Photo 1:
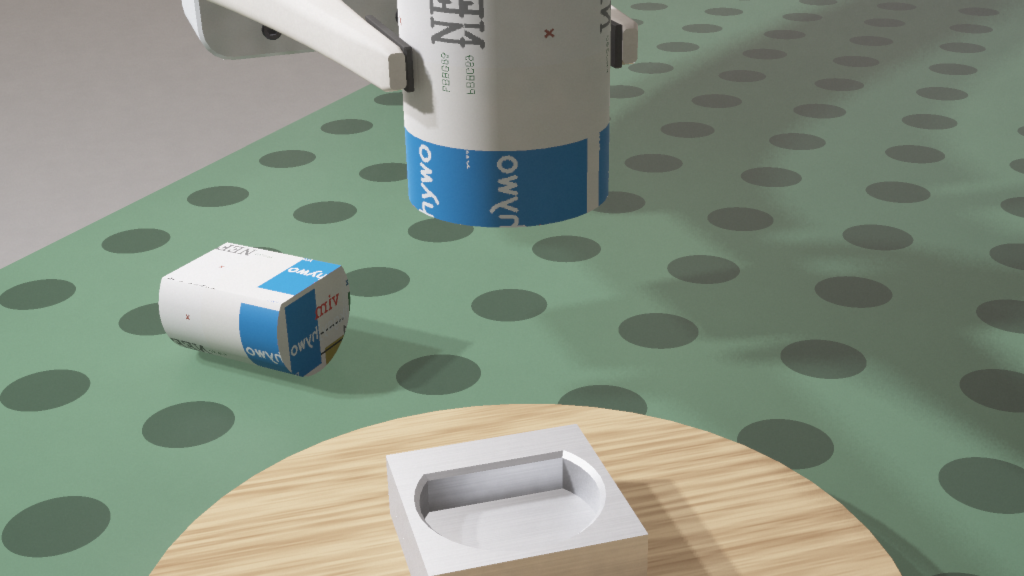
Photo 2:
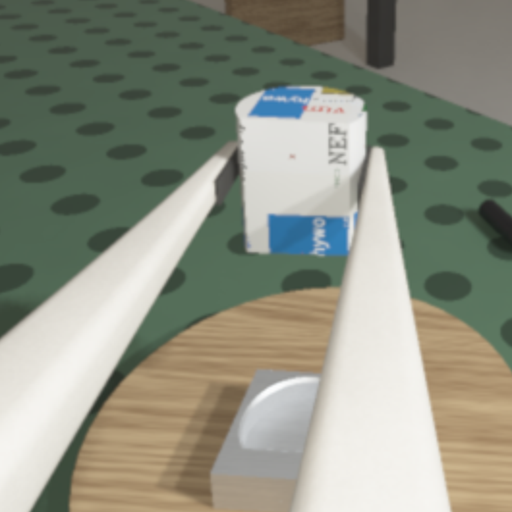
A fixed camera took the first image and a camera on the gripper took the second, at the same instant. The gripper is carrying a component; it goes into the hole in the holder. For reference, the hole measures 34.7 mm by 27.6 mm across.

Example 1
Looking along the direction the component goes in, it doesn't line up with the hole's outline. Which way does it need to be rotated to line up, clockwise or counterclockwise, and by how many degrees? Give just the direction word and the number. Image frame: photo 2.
clockwise 4
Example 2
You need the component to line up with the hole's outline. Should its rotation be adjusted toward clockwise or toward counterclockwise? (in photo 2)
It should be adjusted toward clockwise.
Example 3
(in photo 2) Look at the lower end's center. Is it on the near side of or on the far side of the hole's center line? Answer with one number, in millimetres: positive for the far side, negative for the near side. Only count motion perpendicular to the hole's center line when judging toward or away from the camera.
6
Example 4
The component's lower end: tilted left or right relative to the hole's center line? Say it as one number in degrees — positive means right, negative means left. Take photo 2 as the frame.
0
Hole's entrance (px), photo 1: [509, 492]
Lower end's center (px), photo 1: [508, 190]
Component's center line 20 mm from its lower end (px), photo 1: [505, 71]
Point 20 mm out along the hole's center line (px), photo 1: [507, 401]
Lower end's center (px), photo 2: [305, 235]
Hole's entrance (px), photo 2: [301, 421]
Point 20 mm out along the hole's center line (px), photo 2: [299, 371]
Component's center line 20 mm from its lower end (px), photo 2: [303, 172]
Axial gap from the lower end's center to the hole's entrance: 64 mm
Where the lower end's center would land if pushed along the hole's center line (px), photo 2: [308, 404]
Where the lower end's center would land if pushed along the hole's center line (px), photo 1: [515, 512]
